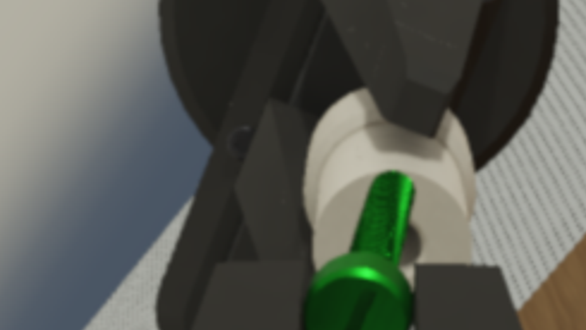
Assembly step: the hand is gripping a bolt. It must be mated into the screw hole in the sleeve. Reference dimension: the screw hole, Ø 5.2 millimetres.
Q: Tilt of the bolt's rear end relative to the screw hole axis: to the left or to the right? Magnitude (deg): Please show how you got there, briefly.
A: Leading end at (392, 191)
30 mm back along its center line: (356, 320)
If it were straight, that would be at (397, 296)
The difference has a component of 41.7 px to the left
At about 14.71 px/mm, that's 41.7 / 14.71 = 2.8 mm
Its rear end leans asin(2.8 / 30) = 5° that way, so its leading end points to the right
Answer: Left, 5°

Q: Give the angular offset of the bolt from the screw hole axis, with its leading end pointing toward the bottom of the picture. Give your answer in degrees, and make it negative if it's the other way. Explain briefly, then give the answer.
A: Leading end at (392, 191)
30 mm back along its center line: (356, 320)
If it were straight, that would be at (397, 296)
The difference has a component of 24.6 px toward the bottom of the picture
At about 14.05 px/mm, that's 24.6 / 14.05 = 1.8 mm
Its rear end leans asin(1.8 / 30) = 3° that way, so its leading end points toward the top of the picture
Answer: -3

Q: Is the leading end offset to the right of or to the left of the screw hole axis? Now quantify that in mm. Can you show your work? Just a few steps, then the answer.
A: Leading end at (392, 191), screw hole at (392, 247)
Gap along the axis ≈ 7.7 mm
Pushed straight in, it lands at (391, 170)
Its miss has a component of 1.0 px to the left
Scale that way ≈ 11.34 px/mm
Offset = 1.0 / 11.34 = 0.1 mm
Answer: Left, 0.1 mm

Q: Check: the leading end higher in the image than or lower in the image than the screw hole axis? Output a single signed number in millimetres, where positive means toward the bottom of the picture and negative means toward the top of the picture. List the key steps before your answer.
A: Leading end at (392, 191), screw hole at (392, 247)
Gap along the axis ≈ 7.7 mm
Pushed straight in, it lands at (391, 170)
Its miss has a component of 77.6 px toward the top of the picture
Scale that way ≈ 10.98 px/mm
Offset = 77.6 / 10.98 = 7.1 mm
Answer: -7.1
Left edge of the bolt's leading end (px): (369, 190)
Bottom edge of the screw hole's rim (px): (393, 276)
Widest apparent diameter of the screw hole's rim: 59 px
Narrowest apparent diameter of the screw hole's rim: 56 px
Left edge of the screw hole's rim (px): (363, 248)
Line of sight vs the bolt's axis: 18°
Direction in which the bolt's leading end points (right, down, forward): [0.07, -0.30, 0.95]
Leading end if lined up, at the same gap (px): (393, 272)
